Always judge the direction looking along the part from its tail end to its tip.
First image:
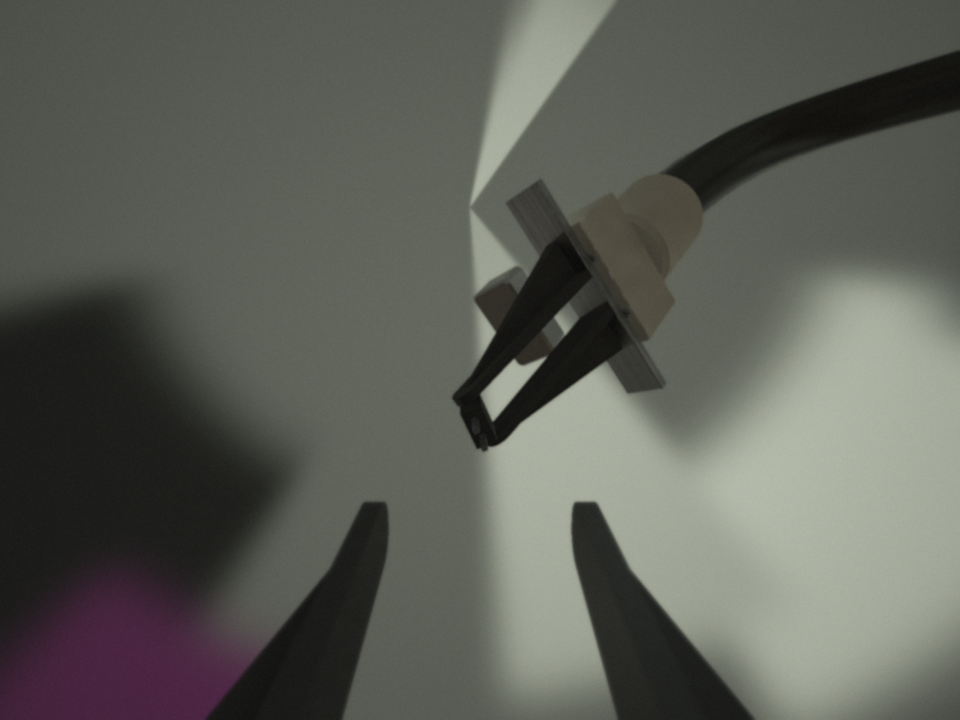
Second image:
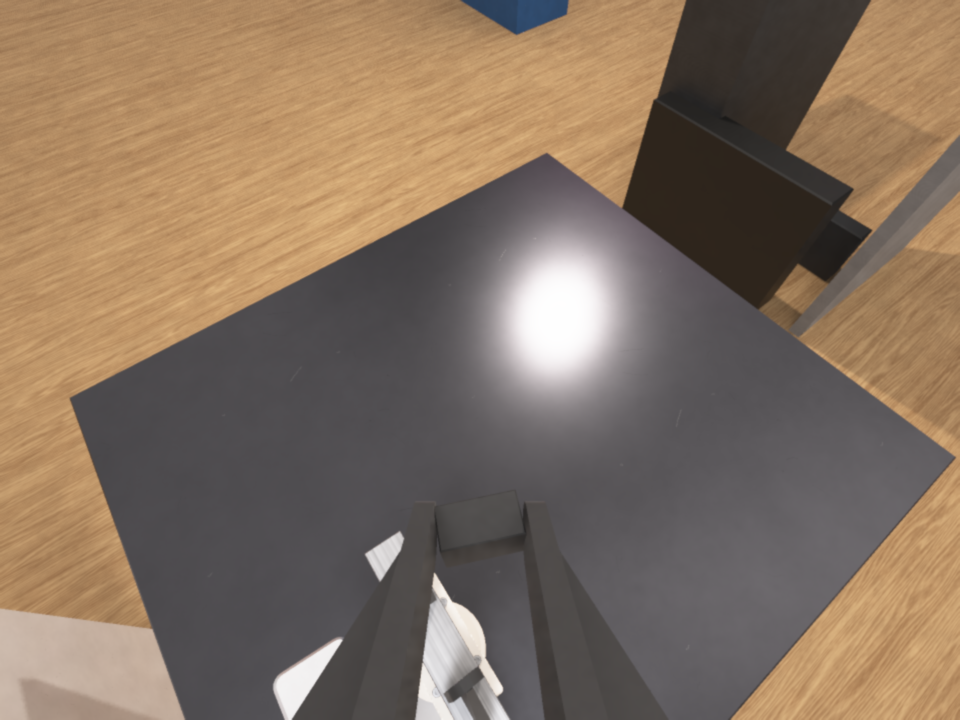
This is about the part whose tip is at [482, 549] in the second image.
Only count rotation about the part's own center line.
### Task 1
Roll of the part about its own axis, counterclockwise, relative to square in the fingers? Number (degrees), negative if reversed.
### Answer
11
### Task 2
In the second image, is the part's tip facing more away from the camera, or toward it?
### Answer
Away
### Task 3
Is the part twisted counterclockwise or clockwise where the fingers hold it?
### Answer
Counterclockwise
